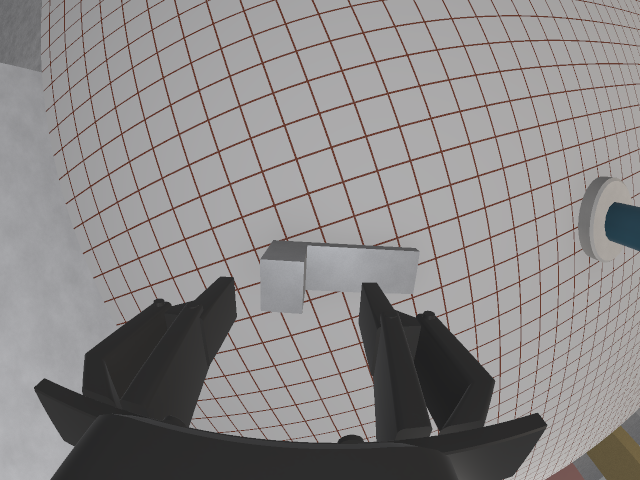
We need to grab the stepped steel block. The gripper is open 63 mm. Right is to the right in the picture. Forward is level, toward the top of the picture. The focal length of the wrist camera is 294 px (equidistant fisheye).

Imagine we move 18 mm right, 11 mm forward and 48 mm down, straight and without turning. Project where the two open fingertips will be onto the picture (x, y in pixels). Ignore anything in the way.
(282, 252) and (379, 255)

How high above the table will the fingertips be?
34 mm

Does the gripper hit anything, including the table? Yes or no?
Yes

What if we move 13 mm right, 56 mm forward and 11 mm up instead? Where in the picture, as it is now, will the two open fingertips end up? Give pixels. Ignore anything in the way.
(248, 187) and (398, 192)

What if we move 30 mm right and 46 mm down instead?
(299, 269) and (396, 272)

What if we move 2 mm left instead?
(232, 298) and (356, 303)

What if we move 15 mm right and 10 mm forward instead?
(262, 281) and (390, 284)

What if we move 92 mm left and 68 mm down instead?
(151, 257) and (222, 261)

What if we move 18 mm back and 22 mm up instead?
(227, 351) and (363, 358)

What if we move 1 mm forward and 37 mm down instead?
(251, 272) and (352, 276)

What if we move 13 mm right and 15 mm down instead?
(264, 287) and (379, 291)
